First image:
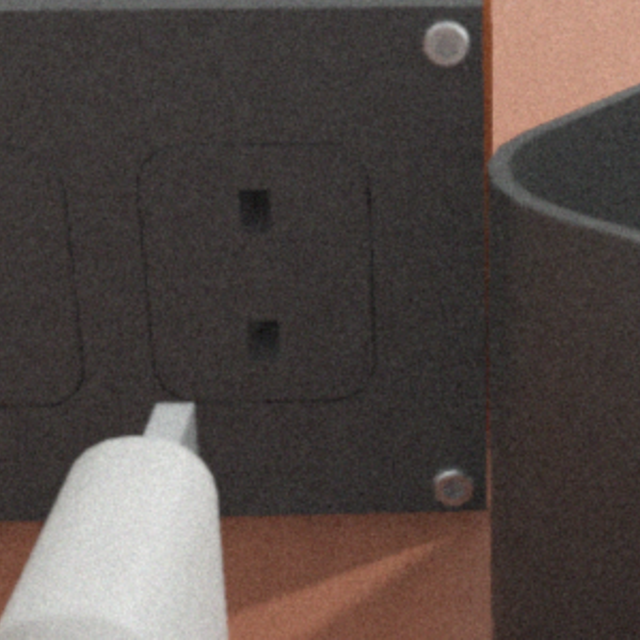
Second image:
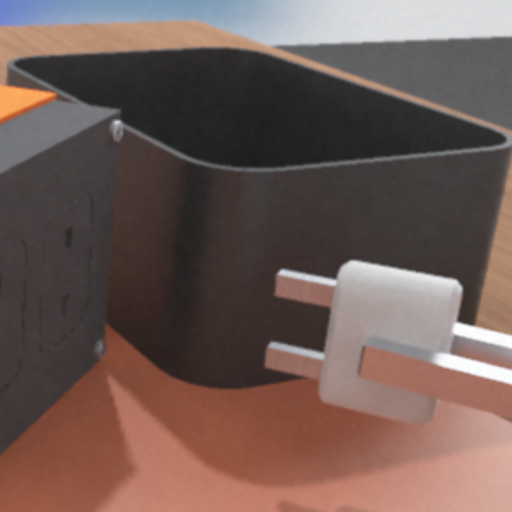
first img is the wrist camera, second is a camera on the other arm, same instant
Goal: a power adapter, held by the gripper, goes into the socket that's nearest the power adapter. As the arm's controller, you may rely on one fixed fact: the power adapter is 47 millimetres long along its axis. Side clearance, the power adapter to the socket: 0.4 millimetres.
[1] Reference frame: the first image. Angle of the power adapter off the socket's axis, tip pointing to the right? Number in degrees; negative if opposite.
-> 0
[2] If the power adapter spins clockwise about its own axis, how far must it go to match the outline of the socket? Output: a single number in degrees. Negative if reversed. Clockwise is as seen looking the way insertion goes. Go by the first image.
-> 0
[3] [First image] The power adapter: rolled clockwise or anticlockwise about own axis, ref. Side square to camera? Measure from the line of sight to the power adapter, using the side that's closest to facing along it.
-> Anticlockwise
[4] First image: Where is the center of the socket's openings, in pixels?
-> (259, 277)
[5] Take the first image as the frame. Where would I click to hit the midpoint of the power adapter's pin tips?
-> (185, 511)
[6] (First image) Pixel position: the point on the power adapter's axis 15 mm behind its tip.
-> (159, 594)
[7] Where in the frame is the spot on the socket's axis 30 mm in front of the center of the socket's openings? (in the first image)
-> (230, 369)
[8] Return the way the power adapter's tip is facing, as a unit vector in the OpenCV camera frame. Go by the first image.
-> [-0.04, -0.32, 0.95]
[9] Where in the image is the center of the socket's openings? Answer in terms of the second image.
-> (66, 273)
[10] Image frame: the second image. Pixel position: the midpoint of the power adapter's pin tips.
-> (271, 318)
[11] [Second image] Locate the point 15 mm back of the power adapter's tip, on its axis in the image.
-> (325, 330)
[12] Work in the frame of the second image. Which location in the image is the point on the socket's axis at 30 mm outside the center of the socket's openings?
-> (159, 293)
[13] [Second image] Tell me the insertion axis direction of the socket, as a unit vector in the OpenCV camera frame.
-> [-0.88, -0.21, 0.42]
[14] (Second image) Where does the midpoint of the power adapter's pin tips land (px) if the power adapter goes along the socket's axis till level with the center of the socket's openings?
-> (66, 273)
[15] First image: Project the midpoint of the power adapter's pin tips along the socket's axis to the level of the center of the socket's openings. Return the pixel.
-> (259, 278)
